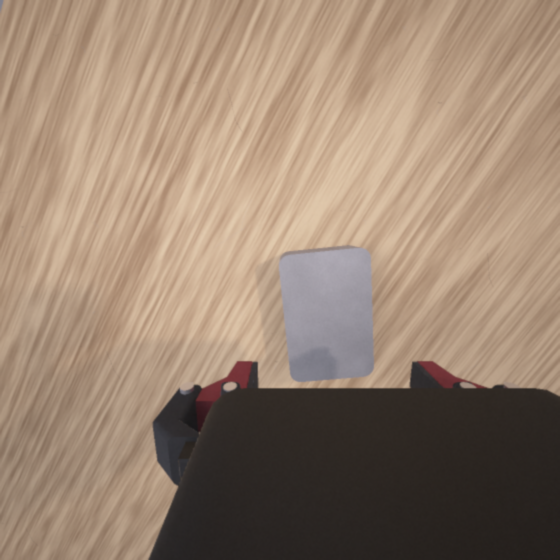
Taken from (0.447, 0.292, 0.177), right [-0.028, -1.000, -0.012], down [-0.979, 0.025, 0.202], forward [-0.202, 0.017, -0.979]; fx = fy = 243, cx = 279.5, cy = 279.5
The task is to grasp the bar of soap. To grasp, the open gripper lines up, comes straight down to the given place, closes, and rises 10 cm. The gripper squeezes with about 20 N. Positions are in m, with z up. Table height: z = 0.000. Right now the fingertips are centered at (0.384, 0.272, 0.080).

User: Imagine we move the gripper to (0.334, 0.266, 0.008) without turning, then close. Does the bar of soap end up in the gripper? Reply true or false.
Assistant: false

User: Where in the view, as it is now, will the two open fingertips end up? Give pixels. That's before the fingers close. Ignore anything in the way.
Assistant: (277, 378) and (364, 378)
